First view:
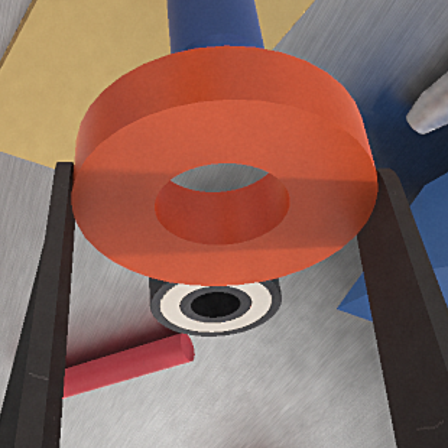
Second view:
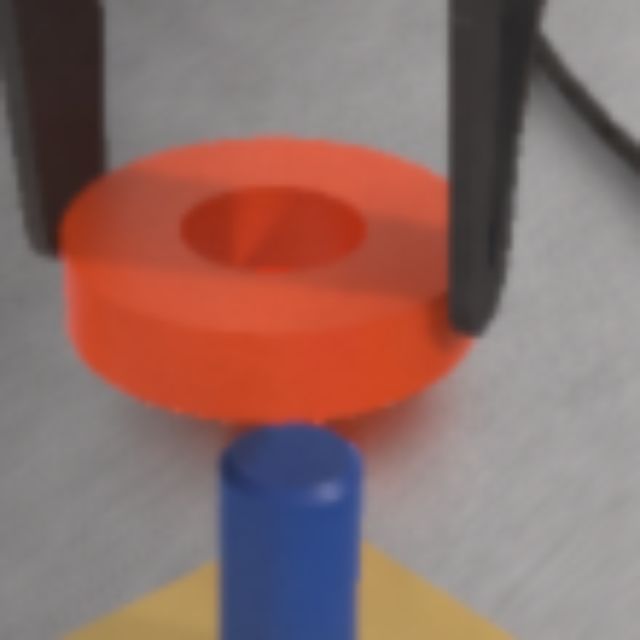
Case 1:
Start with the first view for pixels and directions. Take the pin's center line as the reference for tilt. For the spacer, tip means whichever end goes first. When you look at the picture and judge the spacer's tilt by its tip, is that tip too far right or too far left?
The tip is too far right.

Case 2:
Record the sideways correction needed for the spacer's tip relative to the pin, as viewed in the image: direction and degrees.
Left, 2°

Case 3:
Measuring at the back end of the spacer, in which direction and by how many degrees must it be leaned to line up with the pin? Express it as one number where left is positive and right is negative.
-2°

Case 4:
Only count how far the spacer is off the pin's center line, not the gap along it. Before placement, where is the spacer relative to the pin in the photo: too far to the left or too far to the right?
It's too far to the left.
